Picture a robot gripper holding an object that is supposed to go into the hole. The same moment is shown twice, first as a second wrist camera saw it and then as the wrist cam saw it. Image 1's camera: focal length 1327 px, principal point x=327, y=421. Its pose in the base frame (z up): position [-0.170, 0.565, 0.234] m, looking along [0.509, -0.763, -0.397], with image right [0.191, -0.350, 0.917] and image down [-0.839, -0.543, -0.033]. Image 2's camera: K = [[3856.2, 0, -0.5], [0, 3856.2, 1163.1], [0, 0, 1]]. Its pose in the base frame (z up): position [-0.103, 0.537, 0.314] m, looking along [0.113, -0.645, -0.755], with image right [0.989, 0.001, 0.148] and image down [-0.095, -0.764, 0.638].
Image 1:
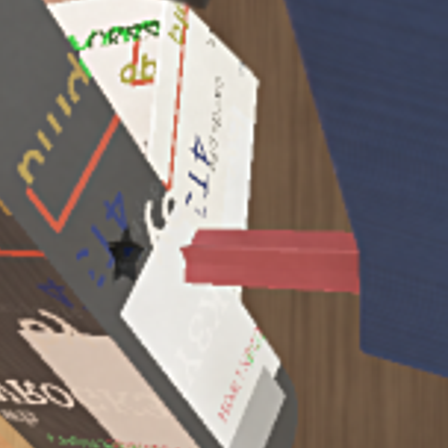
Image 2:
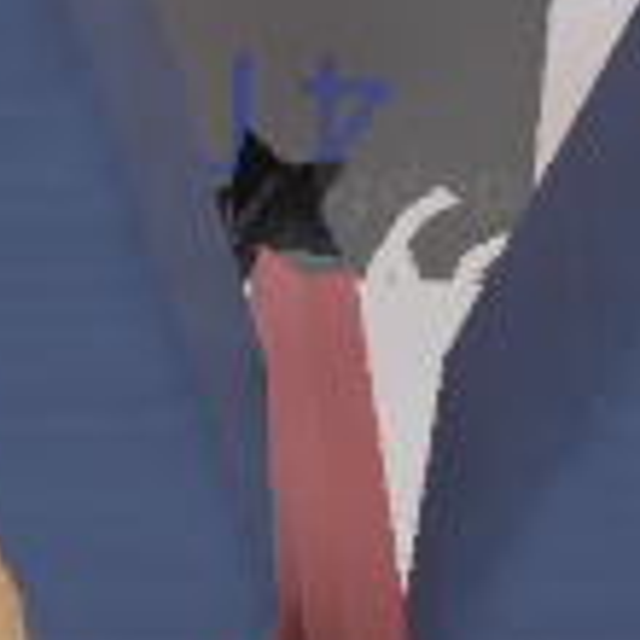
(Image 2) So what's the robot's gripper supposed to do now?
It's lined up and straight, so slide it straight in.
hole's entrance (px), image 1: x=126, y=256
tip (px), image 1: x=192, y=258
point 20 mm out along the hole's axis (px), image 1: x=250, y=261
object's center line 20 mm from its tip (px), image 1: x=324, y=264
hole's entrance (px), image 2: x=270, y=210
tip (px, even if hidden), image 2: x=283, y=312
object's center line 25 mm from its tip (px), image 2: x=315, y=584
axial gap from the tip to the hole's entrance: 11 mm
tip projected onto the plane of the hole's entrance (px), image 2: x=271, y=210
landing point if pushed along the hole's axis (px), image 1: x=126, y=256
